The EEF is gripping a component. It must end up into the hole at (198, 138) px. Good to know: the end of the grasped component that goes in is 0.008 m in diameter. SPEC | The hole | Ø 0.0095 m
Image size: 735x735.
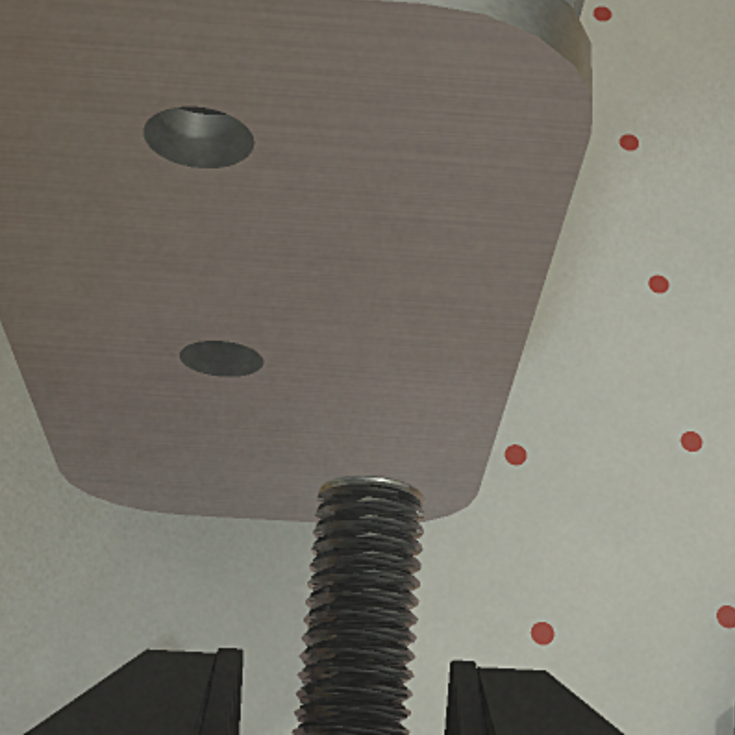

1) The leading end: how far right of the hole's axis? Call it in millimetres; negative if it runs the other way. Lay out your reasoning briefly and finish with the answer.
Leading end at (372,492), hole at (198,138)
Gap along the axis ≈ 33.8 mm
Pushed straight in, it lands at (391,105)
Its miss has a component of 188.6 px right
Scale that way ≈ 11.89 px/mm
Offset = 188.6 / 11.89 = 15.9 mm
Final answer: 15.9

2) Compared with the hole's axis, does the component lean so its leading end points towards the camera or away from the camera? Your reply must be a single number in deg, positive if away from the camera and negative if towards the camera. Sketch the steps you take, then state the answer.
Leading end at (372,492)
10 mm back along its center line: (359,630)
If it were straight, that would be at (365,630)
The difference has a component of 0.8 px away from the camera
At about 4.01 px/mm, that's 0.8 / 4.01 = 0.2 mm
Its rear end leans asin(0.2 / 10) = 1° that way, so its leading end points towards the camera
Final answer: -1

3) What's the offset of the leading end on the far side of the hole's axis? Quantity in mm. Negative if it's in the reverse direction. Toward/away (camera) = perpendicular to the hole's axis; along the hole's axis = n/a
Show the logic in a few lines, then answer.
Leading end at (372,492), hole at (198,138)
Gap along the axis ≈ 33.8 mm
Pushed straight in, it lands at (391,105)
Its miss has a component of 50.9 px towards the camera
Scale that way ≈ 6.69 px/mm
Offset = 50.9 / 6.69 = 7.6 mm
Final answer: -7.6
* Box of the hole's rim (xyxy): [143, 106, 253, 168]
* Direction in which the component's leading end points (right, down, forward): [0.07, -0.89, 0.45]
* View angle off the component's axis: 71 degrees
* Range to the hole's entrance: 13.0 cm
